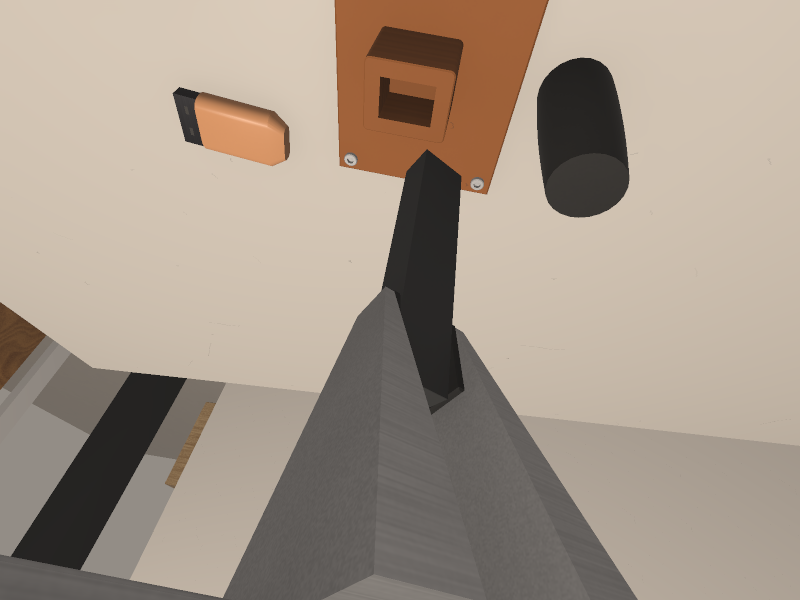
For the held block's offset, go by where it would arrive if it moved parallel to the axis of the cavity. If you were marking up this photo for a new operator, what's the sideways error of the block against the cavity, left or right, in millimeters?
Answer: Right, 15.0 mm
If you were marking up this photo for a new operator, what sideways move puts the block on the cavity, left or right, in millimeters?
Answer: Left, 15.0 mm
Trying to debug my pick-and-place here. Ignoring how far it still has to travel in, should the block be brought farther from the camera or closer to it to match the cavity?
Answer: Closer
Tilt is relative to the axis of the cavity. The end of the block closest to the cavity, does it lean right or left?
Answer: It leans left.
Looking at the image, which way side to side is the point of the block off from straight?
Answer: Left
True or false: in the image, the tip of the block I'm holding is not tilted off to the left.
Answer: False
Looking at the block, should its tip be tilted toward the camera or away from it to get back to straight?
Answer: toward
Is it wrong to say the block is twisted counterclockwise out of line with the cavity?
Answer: Yes
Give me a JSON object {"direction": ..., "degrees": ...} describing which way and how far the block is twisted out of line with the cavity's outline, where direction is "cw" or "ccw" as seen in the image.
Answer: {"direction": "cw", "degrees": 31}
